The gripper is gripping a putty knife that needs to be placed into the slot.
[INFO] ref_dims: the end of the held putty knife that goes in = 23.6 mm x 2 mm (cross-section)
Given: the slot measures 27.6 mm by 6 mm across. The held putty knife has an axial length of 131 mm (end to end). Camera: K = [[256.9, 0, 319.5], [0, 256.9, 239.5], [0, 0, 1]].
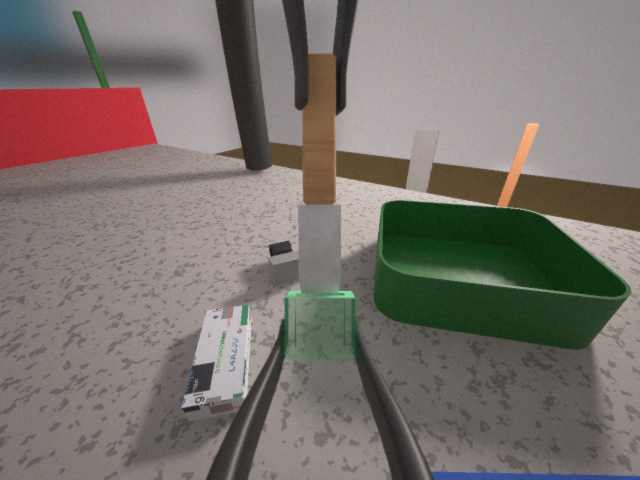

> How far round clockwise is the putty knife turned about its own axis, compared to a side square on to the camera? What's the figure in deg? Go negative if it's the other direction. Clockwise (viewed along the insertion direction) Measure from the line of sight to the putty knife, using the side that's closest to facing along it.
0.1

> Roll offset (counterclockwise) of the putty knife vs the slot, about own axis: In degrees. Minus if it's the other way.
0.0

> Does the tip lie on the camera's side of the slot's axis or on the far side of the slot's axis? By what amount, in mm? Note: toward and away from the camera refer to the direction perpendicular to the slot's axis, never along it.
Can't tell exactly from this view: somewhere between 7.0 mm to the camera's side and 3.0 mm to the far side. I'd look again from closer, or from another side.

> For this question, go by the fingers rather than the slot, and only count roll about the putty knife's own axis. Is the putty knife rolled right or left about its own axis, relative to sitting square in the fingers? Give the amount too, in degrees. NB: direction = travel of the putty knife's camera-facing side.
Left, 23.6°
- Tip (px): [319, 293]
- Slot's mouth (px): [319, 294]
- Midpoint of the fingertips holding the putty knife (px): [320, 110]
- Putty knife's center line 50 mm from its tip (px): [319, 204]
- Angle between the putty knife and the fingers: 3.3°
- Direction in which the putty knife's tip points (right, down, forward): [0.00, 1.00, 0.02]

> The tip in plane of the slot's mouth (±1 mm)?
Yes
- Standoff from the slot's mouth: 0.5 mm
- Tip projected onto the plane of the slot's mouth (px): [319, 294]
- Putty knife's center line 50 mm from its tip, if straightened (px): [319, 204]
